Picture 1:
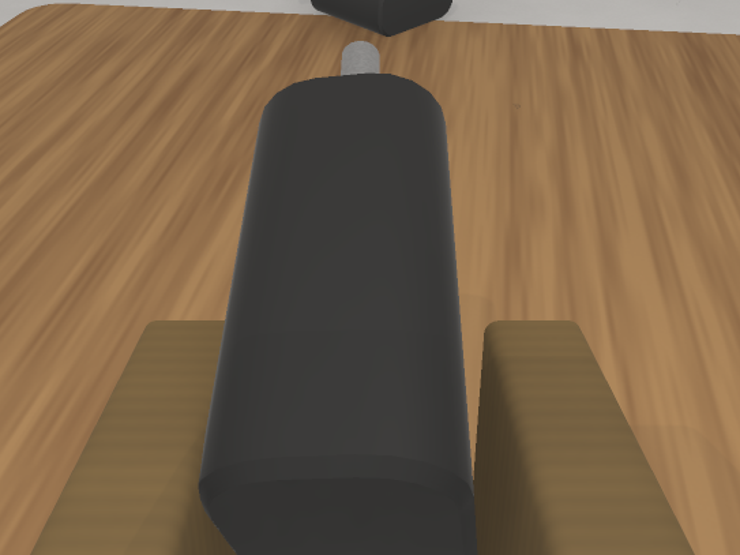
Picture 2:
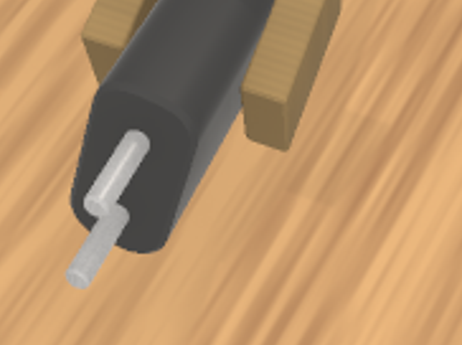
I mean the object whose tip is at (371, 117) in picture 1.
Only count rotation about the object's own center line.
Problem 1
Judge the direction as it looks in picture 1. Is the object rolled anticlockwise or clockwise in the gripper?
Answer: Anticlockwise
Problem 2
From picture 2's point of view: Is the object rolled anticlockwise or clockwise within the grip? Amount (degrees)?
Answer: Clockwise, 8°
